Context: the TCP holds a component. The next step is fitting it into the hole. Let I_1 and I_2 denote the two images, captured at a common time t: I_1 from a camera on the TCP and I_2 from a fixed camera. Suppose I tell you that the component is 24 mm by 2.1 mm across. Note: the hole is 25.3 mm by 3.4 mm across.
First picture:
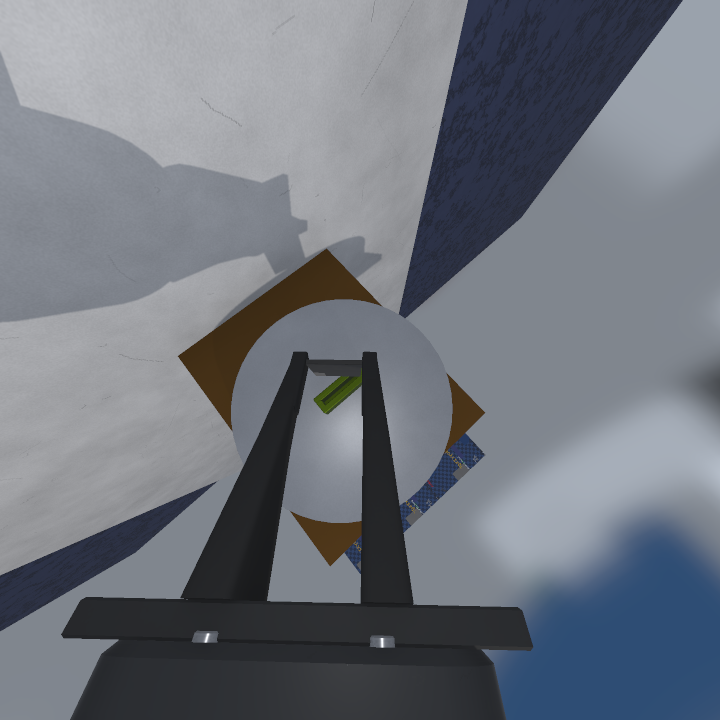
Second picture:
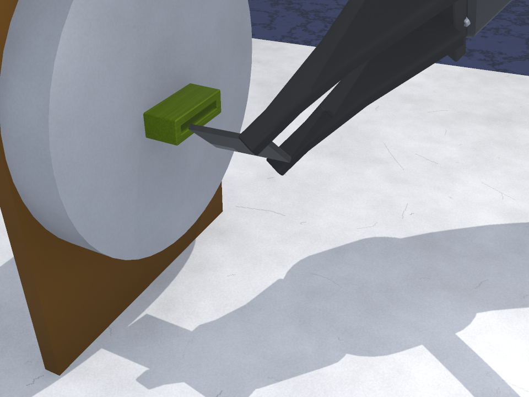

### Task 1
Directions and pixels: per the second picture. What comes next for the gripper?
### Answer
Tilt the component's tail end 2° down in the image, pivoting on its leading end. Twist it 42° counterclockwise, as seen from its tail end. Shift the component 6.8 mm up in the image. Then guide it straight in.
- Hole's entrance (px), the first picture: (341, 387)
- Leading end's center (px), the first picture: (338, 374)
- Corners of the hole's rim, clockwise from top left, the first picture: (321, 400), (356, 370), (360, 374), (325, 404)
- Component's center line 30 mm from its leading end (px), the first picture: (334, 363)
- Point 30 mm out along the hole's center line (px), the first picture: (337, 376)
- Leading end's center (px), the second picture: (203, 136)
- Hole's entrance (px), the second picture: (200, 116)
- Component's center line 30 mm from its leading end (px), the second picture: (275, 150)
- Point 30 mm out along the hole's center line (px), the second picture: (271, 133)
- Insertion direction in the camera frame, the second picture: [-0.90, -0.25, 0.36]
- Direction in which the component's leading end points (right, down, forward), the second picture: [-0.90, -0.21, 0.38]
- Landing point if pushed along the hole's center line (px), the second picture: (196, 134)
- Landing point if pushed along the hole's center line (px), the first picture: (338, 375)
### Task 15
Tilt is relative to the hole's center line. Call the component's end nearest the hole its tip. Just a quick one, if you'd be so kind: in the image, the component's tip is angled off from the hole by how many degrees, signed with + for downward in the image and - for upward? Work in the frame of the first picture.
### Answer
-2°
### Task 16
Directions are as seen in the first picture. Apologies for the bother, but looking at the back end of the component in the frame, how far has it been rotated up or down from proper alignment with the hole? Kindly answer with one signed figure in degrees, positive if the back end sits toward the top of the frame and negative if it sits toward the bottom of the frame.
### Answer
-2°
